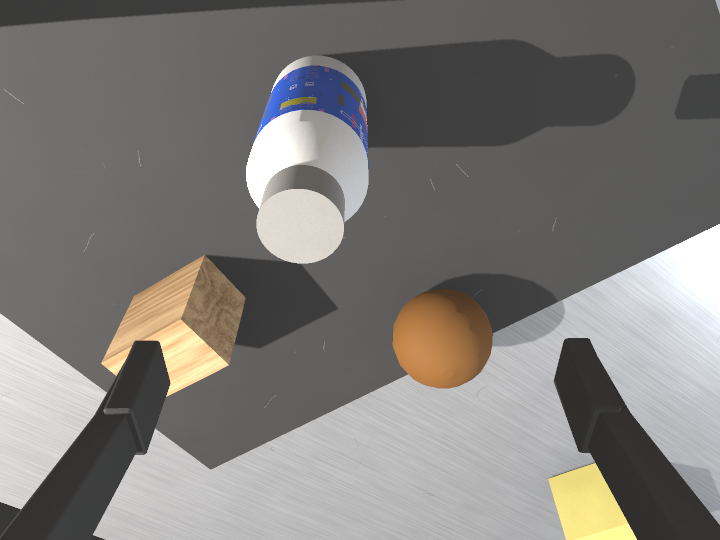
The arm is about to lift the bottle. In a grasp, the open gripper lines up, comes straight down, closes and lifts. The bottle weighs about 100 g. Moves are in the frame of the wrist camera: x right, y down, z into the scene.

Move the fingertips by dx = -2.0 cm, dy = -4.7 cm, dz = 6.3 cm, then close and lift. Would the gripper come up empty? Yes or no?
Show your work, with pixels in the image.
Open fingertips: (165, 203) and (442, 201)
Their height above the table: 8.8 cm
Way in: clear.
The fingers overlap it by 2.3 cm from their tips.
Width at the pads: 3.2 cm
Once gripped, the pads press on it about 30° from head-on.
Weight: about 100 g
Center of mass: (312, 146), 0.4 cm horizontally from the middle of where it's gripped
The pads can hold that.
Answer: No
